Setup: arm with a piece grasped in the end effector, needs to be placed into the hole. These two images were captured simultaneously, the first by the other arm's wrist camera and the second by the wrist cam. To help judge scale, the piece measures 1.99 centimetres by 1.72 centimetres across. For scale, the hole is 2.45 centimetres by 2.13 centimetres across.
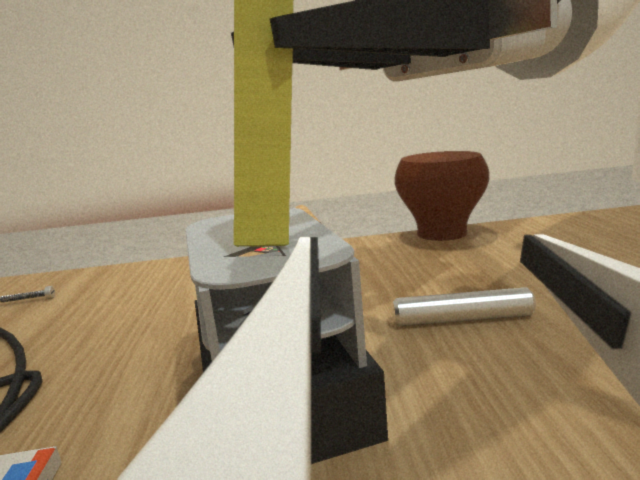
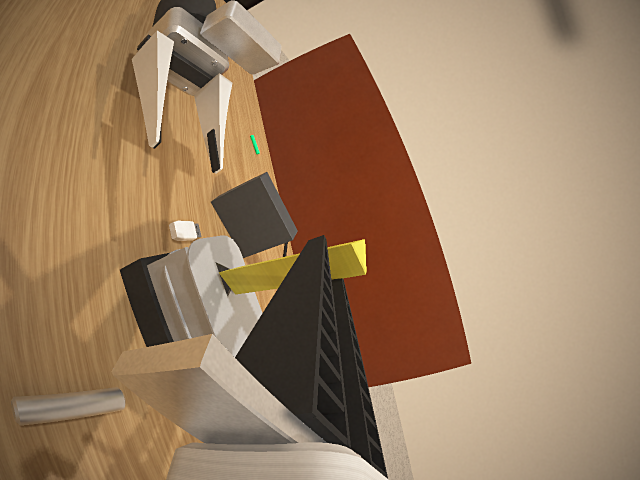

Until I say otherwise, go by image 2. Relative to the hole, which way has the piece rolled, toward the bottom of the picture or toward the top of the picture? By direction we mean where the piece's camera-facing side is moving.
Down
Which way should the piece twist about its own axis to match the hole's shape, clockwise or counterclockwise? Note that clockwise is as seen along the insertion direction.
Clockwise
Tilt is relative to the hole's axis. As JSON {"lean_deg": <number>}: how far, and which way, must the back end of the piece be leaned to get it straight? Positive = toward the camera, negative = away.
{"lean_deg": -9}
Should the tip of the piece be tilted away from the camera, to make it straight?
No
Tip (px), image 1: (259, 244)
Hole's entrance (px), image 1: (260, 250)
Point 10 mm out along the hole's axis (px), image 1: (257, 224)
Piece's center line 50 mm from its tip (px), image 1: (260, 105)
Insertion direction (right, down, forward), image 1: [0.09, 0.95, 0.29]
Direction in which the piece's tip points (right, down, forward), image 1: [-0.03, 0.99, 0.16]
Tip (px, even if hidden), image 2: (230, 278)
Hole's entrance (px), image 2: (227, 277)
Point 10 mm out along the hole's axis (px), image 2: (238, 273)
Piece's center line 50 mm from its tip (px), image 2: (290, 266)
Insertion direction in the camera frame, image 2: [-0.89, 0.30, 0.33]
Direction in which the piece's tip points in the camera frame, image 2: [-0.86, 0.20, 0.47]
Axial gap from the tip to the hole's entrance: 2.1 mm
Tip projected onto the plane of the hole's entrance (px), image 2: (228, 278)
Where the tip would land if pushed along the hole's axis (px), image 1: (260, 249)
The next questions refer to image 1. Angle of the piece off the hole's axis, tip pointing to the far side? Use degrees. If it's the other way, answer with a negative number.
-6
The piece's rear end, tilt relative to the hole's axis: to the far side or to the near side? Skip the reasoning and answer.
Far side
